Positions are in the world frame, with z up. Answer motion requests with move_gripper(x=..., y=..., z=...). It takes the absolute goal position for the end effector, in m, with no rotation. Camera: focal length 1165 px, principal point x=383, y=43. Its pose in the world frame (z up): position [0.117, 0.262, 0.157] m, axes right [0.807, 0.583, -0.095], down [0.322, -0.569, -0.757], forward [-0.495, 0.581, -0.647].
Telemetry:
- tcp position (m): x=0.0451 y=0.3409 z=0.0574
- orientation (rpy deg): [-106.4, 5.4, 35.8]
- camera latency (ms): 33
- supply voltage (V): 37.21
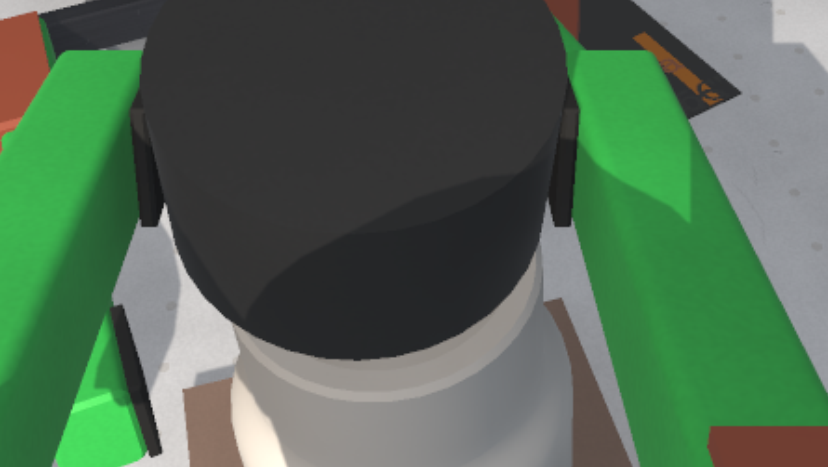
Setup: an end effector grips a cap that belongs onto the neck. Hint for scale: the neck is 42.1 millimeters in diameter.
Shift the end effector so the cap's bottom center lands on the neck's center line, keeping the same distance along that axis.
move_gripper(x=0.0456, y=0.3429, z=0.0574)

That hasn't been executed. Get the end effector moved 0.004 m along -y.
move_gripper(x=0.0451, y=0.3369, z=0.0574)
